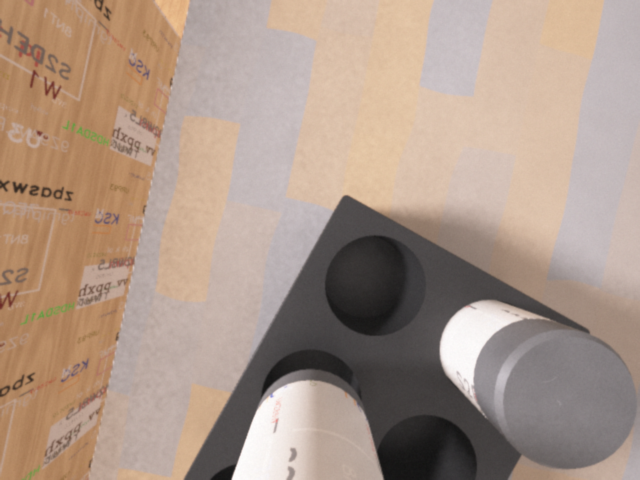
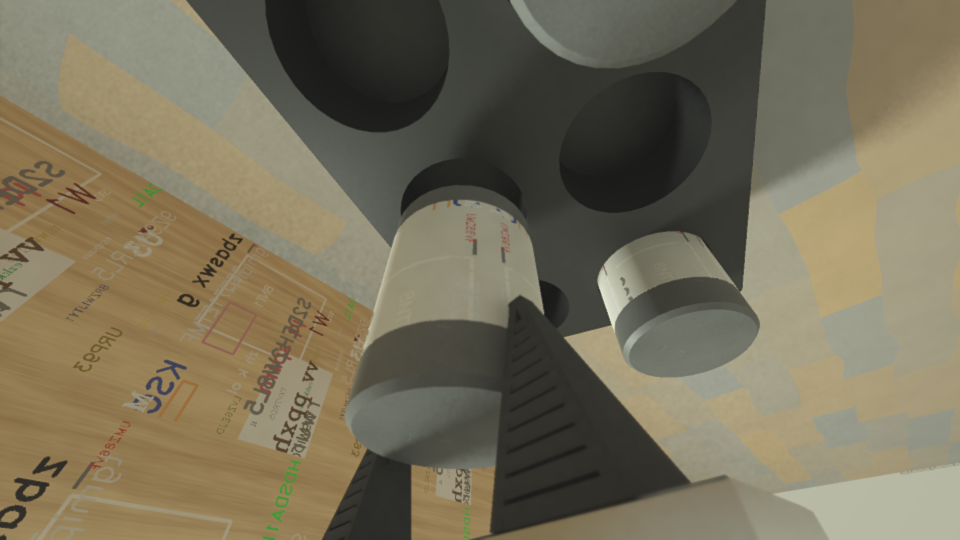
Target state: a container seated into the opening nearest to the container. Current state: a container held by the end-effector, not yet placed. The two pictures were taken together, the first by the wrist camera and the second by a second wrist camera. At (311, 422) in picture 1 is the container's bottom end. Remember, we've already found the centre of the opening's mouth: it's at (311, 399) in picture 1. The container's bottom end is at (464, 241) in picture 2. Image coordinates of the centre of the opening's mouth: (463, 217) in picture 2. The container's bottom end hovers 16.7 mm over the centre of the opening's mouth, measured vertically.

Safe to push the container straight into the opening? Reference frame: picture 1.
Yes. It's lined up and straight, so slide it straight in.
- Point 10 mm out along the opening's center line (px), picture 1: (310, 412)
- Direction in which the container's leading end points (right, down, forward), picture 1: [0.01, 0.00, 1.00]
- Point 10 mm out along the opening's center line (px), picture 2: (463, 231)
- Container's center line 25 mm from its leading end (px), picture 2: (461, 284)
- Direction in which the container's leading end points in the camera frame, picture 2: [0.00, -0.69, 0.72]
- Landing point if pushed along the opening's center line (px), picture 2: (465, 217)
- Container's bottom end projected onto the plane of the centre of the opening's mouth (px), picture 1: (311, 400)
